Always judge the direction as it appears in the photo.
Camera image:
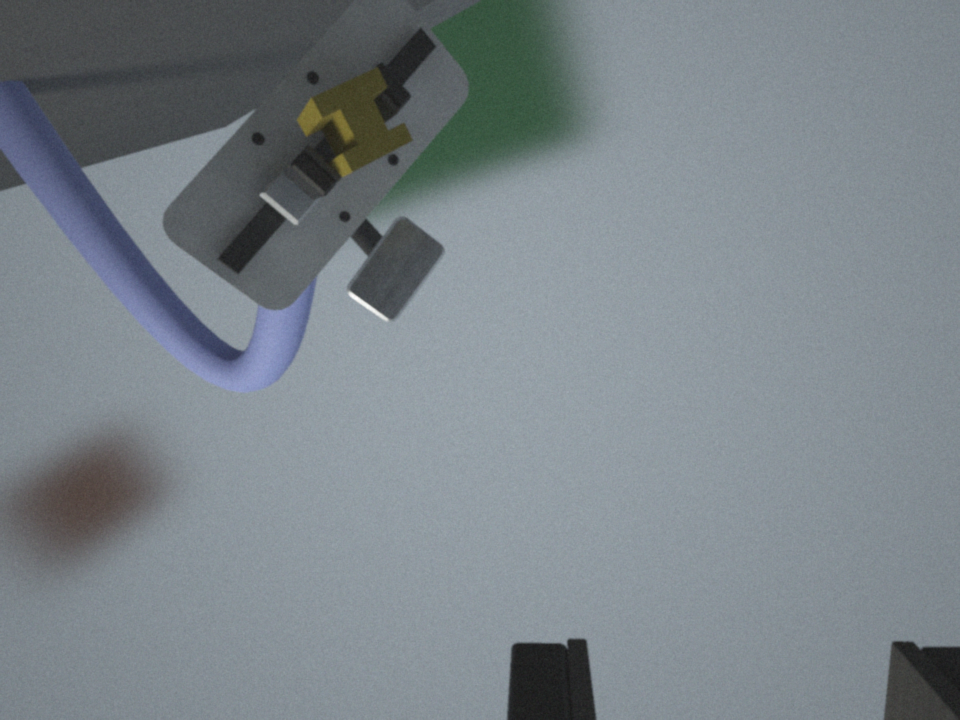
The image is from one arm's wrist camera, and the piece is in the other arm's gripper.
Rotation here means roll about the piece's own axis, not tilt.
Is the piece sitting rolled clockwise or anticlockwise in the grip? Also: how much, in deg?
20° clockwise
